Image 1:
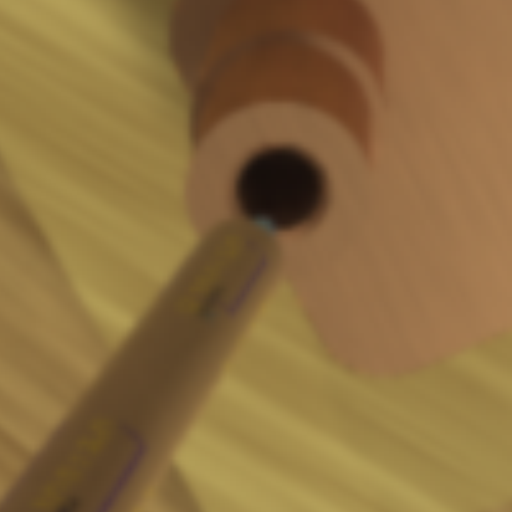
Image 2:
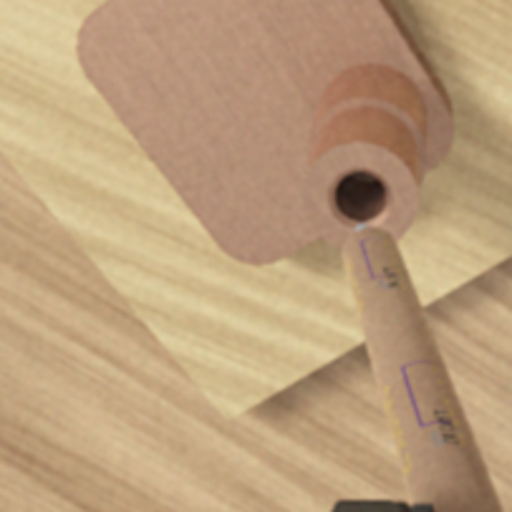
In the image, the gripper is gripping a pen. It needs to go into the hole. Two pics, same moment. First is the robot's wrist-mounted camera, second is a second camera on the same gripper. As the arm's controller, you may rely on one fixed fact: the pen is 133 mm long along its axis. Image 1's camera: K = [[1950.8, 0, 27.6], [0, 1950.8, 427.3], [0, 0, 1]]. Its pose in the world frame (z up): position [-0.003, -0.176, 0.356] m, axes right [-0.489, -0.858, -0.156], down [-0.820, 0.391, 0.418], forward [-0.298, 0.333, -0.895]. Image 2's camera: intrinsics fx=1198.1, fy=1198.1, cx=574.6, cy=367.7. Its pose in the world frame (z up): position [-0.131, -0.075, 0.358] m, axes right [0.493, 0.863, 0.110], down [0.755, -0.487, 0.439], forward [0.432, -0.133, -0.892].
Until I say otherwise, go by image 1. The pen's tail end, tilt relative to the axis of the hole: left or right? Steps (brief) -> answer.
Leading end at (267, 221)
50 mm back along its center line: (167, 367)
If it were straight, that would be at (244, 380)
The difference has a component of 78.1 px left
At about 9.78 px/mm, that's 78.1 / 9.78 = 8.0 mm
Its tail end leans asin(8.0 / 50) = 9° that way, so its leading end points right
Answer: Left
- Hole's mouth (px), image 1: (277, 192)
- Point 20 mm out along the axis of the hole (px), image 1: (271, 243)
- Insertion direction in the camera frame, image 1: [0.16, -0.42, 0.89]
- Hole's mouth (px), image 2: (360, 198)
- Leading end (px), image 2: (361, 225)
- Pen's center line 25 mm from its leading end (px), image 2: (376, 270)
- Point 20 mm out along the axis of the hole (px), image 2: (355, 230)
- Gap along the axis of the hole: 14.6 mm
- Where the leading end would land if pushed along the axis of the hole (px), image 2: (364, 202)
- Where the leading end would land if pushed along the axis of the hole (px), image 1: (272, 185)
